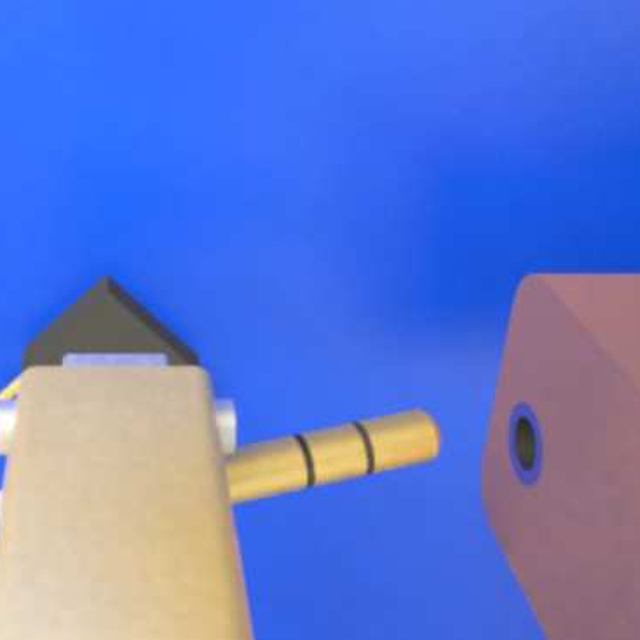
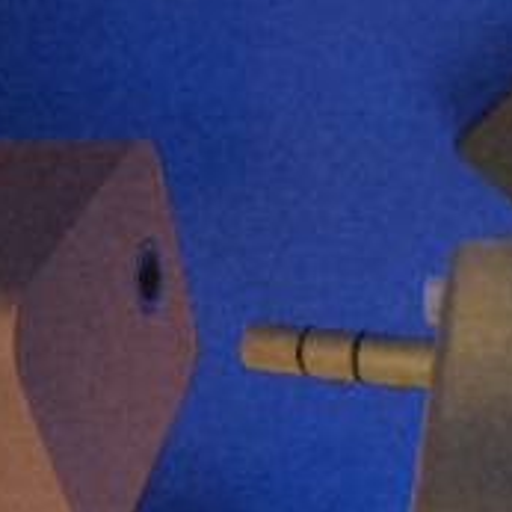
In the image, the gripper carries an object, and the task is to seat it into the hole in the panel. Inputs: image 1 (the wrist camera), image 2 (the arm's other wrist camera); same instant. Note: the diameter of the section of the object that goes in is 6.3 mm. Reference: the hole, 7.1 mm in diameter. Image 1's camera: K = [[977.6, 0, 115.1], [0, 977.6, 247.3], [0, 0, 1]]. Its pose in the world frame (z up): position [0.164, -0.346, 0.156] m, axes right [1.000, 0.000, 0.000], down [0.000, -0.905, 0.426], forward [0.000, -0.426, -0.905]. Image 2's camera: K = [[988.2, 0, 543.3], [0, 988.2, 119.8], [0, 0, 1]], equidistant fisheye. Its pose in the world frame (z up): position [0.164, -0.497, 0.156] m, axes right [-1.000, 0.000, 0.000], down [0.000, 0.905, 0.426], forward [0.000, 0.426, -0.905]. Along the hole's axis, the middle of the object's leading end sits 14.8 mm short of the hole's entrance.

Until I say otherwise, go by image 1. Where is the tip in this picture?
(431, 433)

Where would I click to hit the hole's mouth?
(525, 443)

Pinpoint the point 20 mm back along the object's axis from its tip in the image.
(277, 466)

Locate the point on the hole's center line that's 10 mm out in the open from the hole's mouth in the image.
(448, 443)

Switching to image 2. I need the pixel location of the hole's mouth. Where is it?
(149, 276)

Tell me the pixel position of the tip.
(246, 343)

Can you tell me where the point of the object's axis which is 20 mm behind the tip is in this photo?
(386, 358)

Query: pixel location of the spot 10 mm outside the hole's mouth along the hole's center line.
(217, 279)

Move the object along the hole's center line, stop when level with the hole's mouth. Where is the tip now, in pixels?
(144, 337)

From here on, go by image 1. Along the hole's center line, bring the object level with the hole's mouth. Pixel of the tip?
(551, 433)

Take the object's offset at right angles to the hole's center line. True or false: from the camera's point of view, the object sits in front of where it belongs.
True

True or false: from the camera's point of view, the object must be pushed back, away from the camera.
True

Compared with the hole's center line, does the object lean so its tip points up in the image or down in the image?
up

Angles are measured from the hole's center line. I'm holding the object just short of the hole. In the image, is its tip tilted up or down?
Up

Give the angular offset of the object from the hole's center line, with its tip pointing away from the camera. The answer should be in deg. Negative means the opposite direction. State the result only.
7

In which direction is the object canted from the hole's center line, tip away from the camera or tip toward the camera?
away

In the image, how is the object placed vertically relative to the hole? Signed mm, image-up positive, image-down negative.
+1 mm

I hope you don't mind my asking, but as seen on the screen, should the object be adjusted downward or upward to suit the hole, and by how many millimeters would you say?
Downward, 1 mm
